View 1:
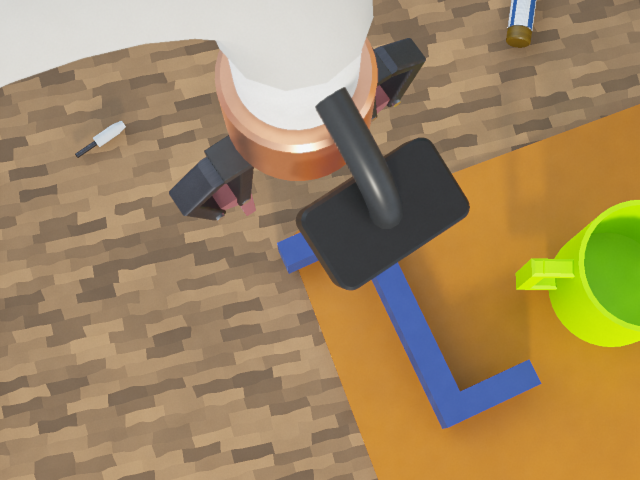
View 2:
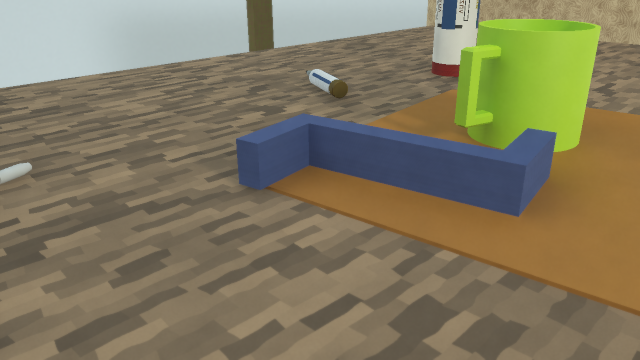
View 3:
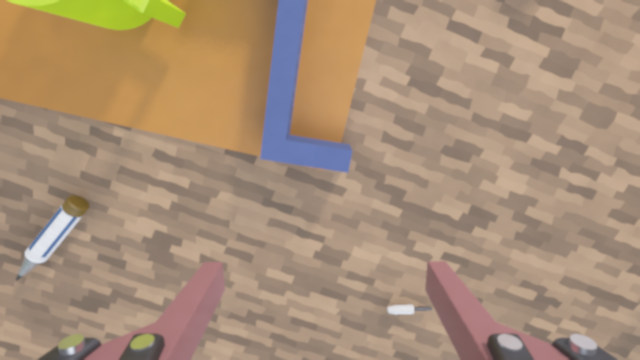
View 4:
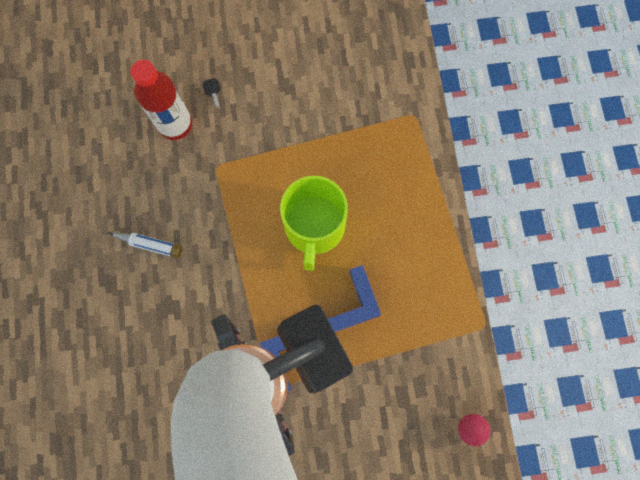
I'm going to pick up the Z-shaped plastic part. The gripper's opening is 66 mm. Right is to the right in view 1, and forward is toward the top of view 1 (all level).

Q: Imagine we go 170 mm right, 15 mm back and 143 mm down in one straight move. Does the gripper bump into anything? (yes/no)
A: yes
